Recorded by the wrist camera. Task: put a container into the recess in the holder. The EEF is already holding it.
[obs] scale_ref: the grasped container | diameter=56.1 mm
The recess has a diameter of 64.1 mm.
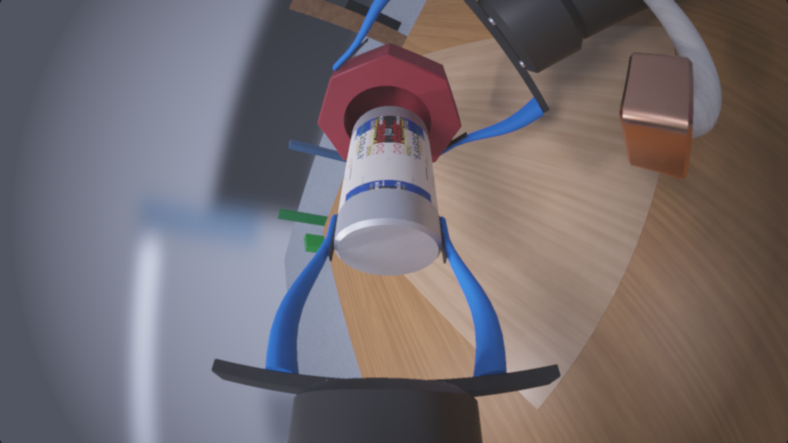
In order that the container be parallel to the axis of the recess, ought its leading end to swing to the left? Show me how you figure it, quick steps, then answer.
Leading end at (390,136)
50 mm back along its center line: (389,184)
If it were straight, that would be at (386,185)
The difference has a component of 2.9 px to the right
At about 1.61 px/mm, that's 2.9 / 1.61 = 1.8 mm
Its tail end leans asin(1.8 / 50) = 2° that way, so its leading end points to the left
Final answer: No
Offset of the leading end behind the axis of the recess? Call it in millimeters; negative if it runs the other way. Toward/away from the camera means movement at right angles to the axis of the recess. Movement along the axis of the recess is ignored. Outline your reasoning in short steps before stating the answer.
Leading end at (390,136), recess at (387,124)
Gap along the axis ≈ 2.1 mm
Pushed straight in, it lands at (390,135)
Its miss has a component of 10.5 px away from the viewer
Scale that way ≈ 1.08 px/mm
Offset = 10.5 / 1.08 = 9.7 mm
Final answer: 9.7
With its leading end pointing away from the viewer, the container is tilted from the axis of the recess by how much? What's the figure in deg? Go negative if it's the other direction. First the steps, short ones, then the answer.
Leading end at (390,136)
50 mm back along its center line: (389,184)
If it were straight, that would be at (386,185)
The difference has a component of 1.2 px toward the viewer
At about 1.09 px/mm, that's 1.2 / 1.09 = 1.1 mm
Its tail end leans asin(1.1 / 50) = 1° that way, so its leading end points away from the viewer
Final answer: 1
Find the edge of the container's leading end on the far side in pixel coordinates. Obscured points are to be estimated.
(387,162)
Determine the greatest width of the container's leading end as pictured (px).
70
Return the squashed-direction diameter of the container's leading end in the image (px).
55
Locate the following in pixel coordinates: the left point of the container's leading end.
(355,134)
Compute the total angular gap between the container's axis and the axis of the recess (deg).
2
